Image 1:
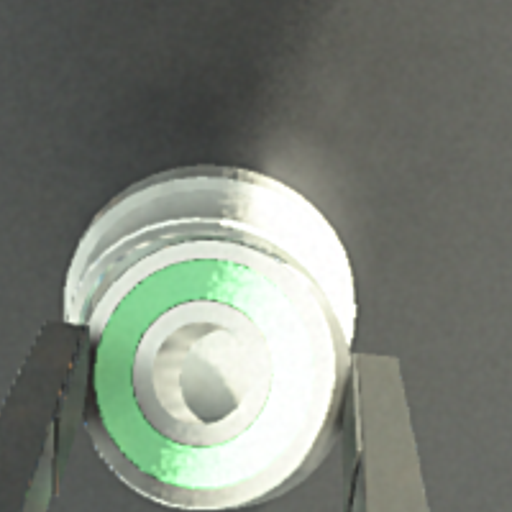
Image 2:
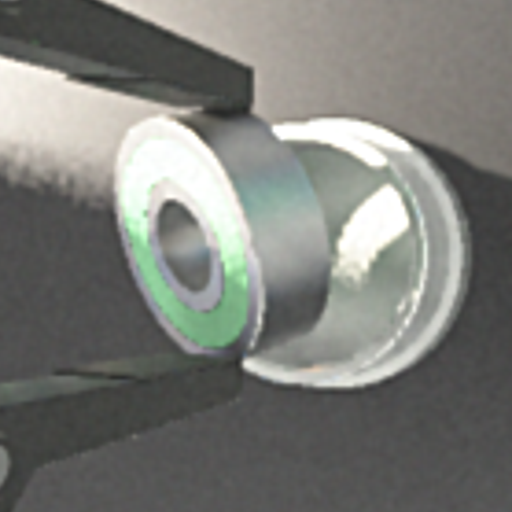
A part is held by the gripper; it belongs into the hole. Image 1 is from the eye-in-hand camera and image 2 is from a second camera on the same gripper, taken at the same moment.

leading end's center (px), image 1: (225, 378)
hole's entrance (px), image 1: (202, 349)
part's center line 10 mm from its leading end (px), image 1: (203, 373)
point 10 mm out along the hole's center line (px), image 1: (197, 381)
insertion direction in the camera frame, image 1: [0.11, -0.46, 0.88]
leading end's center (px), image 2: (253, 226)
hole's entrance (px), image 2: (300, 254)
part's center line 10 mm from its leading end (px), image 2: (192, 243)
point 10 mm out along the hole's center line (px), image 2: (270, 254)
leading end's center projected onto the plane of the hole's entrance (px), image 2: (289, 229)
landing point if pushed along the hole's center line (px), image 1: (230, 341)
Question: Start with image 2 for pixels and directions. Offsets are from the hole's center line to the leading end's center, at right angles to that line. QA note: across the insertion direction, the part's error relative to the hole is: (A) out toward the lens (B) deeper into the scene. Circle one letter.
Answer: B
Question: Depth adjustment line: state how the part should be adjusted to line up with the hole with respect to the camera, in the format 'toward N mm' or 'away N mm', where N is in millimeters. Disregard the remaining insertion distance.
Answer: toward 1.9 mm
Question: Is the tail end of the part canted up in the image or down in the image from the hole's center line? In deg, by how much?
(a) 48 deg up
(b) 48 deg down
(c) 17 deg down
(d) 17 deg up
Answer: c
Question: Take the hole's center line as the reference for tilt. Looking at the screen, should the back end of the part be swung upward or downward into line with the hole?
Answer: upward
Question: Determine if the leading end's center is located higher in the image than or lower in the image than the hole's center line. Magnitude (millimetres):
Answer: higher, 4.1 mm
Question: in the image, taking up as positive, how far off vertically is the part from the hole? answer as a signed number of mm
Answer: +4.1 mm
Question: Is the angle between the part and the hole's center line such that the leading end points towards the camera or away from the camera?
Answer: towards
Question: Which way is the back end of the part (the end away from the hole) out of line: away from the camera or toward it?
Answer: Away from the camera
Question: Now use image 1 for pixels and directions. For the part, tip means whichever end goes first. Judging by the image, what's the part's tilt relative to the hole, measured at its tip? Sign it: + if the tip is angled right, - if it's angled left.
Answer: 18°
